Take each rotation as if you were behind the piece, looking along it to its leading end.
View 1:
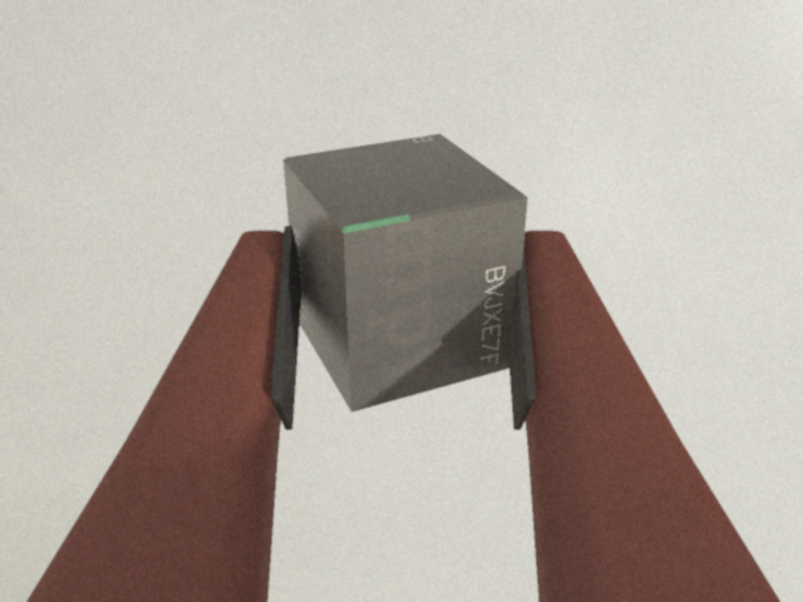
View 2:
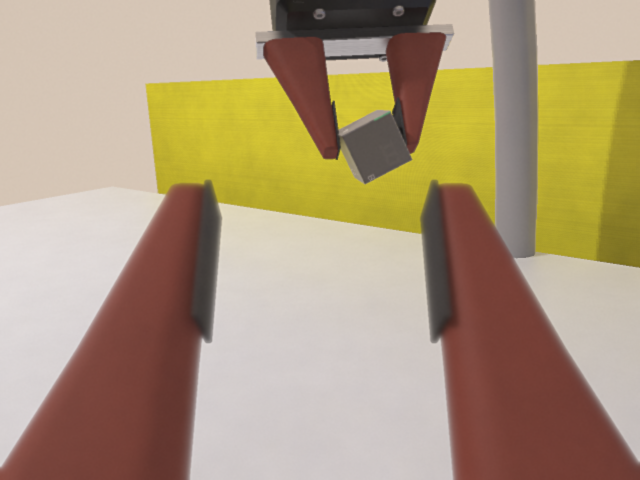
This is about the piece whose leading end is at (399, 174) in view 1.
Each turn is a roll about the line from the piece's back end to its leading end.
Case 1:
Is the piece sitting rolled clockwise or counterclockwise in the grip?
clockwise
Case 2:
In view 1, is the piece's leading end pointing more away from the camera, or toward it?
toward
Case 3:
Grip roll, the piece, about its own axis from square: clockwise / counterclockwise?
clockwise
